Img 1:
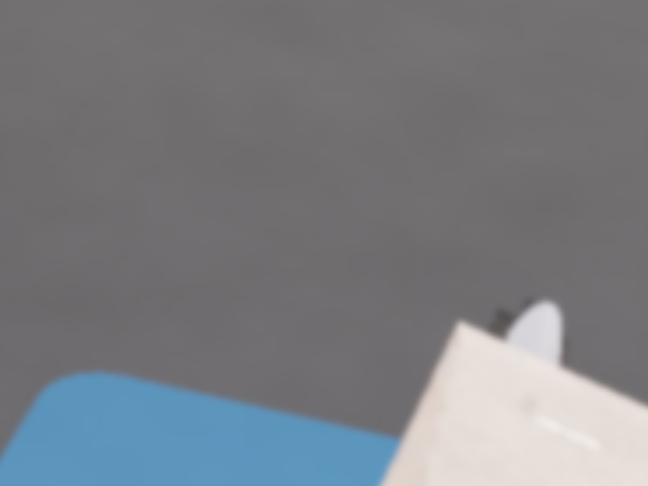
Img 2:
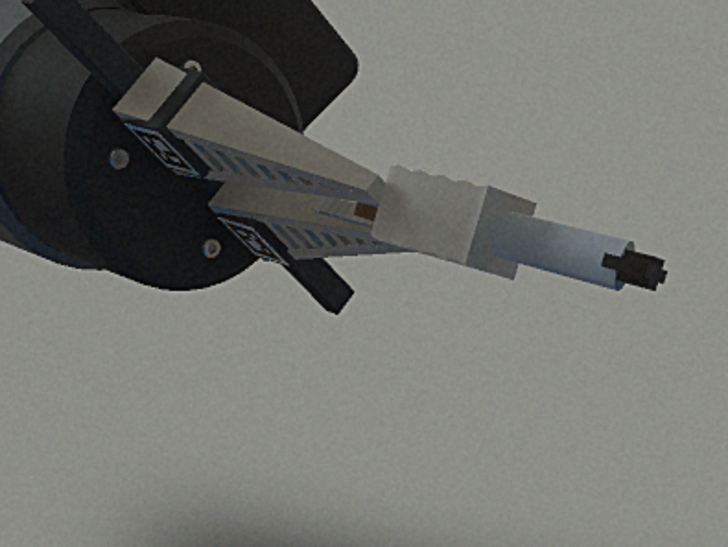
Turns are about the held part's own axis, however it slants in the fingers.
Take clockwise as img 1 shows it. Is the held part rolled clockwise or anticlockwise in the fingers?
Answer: clockwise

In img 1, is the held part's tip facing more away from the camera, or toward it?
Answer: away

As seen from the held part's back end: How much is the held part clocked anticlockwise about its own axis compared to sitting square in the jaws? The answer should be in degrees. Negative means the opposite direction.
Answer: -25
